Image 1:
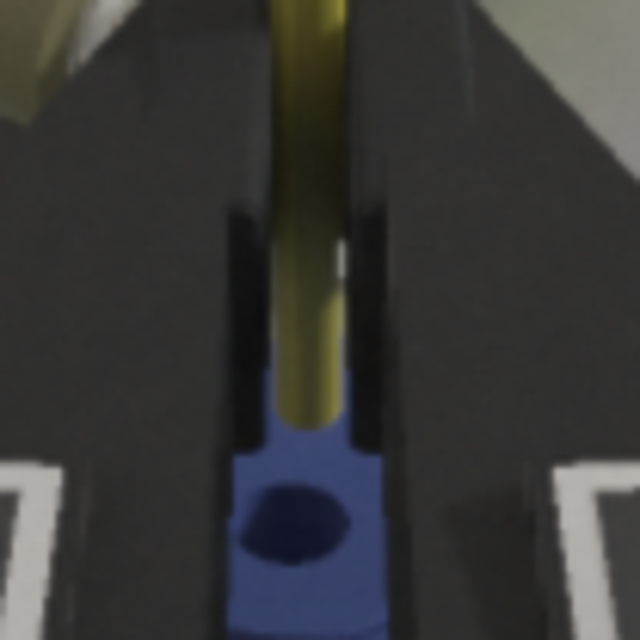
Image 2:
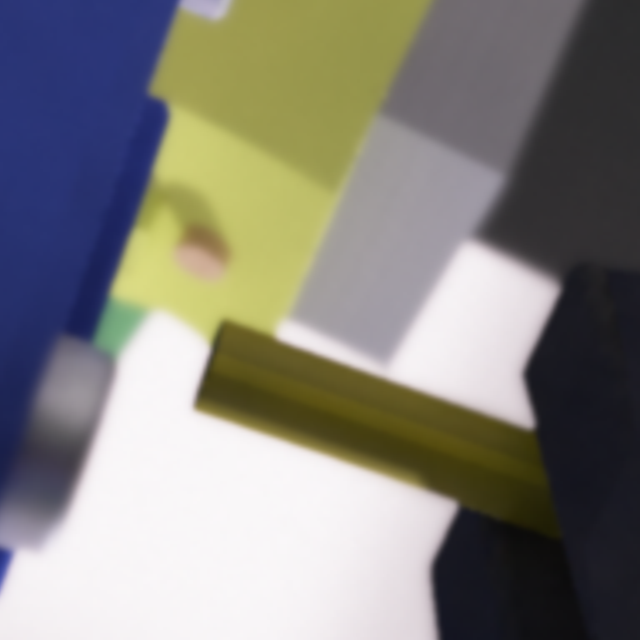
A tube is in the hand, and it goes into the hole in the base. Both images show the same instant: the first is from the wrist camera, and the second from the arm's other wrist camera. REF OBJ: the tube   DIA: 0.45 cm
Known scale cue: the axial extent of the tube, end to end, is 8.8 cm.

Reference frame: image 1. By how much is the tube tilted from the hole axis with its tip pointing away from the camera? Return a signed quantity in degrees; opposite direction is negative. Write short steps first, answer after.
Tip at [307, 409]
30 mm back along its center line: [307, 44]
If it were straight, that would be at [307, 44]
The difference has a component of 0.0 px nearer to the camera
At about 8.68 px/mm, that's 0.0 / 8.68 = 0.0 mm
Its rear end leans asin(0.0 / 30) = 0° that way
Final answer: 0
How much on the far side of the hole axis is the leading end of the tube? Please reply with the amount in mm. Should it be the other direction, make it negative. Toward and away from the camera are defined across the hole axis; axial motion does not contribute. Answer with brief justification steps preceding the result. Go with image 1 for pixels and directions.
Image 1: tip at [307, 409], hole at [290, 523]
Image 2: tip at [206, 364], hole at [85, 355]
Let g be the gap along the axis, d the offset away from image 1's camera, and s the offset to the right in image 1
s ≈ 1.2 mm
In image 1 it looks 8.0 mm out along the axis: 0.7 g + 0.72 d = 8.0
In image 2 it looks 5.1 mm out along the axis: 1.0 g - 0.01 d - 0.01 s = 5.1
Solving: g = 5.2 mm, d = 6.1 mm
Final answer: 6.1
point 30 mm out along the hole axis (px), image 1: [288, 172]
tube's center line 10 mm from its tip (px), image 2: [413, 437]
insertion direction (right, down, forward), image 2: [-0.91, -0.32, -0.27]
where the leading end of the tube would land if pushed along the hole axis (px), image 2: [94, 325]
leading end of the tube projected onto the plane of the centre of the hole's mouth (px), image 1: [307, 462]
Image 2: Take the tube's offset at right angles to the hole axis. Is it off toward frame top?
Yes
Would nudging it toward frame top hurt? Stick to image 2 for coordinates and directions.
Yes
